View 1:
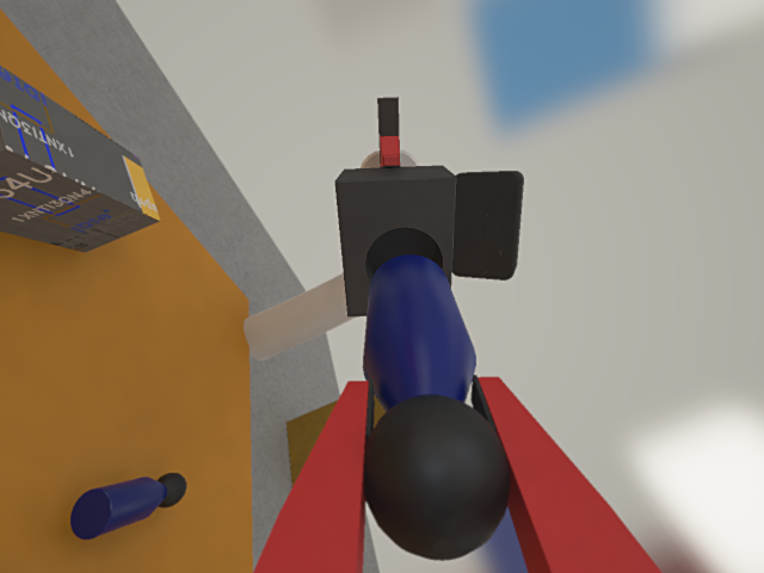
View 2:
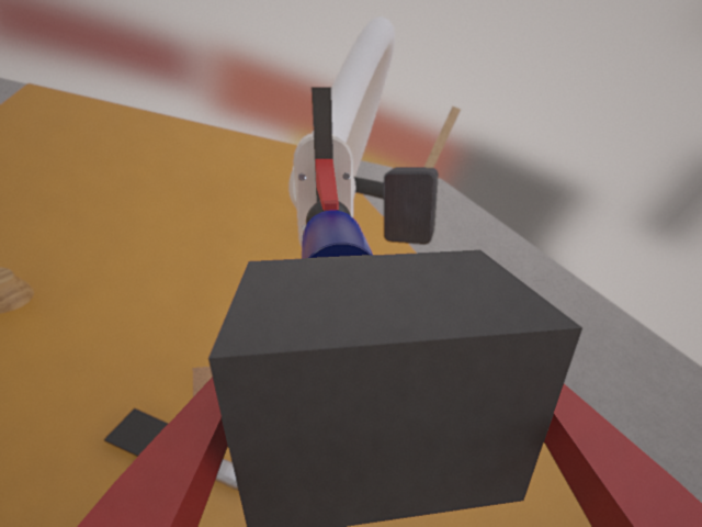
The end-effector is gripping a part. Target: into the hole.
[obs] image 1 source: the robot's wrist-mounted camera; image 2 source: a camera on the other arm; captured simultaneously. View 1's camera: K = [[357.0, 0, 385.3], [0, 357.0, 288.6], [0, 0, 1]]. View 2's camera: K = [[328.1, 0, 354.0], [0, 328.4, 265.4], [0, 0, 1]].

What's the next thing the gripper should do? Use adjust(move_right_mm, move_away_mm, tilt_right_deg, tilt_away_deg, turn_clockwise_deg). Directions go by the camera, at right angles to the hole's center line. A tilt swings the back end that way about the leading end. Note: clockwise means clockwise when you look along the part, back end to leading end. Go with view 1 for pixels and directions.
adjust(-0.4, 0.1, 0, 0, 0)
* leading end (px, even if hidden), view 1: (408, 291)
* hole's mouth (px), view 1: (404, 265)
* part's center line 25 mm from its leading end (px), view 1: (414, 329)
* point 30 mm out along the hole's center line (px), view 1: (408, 298)
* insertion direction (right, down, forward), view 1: [0.00, -0.43, 0.90]
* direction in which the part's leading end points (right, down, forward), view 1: [0.00, -0.43, 0.90]
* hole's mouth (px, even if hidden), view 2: (348, 323)
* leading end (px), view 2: (340, 280)
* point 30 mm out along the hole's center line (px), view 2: (339, 275)
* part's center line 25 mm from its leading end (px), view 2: (335, 253)
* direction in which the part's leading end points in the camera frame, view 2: [0.13, 0.41, -0.90]
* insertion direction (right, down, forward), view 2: [0.13, 0.41, -0.90]
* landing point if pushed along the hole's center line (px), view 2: (349, 321)
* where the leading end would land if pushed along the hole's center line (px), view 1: (405, 265)
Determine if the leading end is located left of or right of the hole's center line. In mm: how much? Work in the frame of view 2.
0.2 mm right
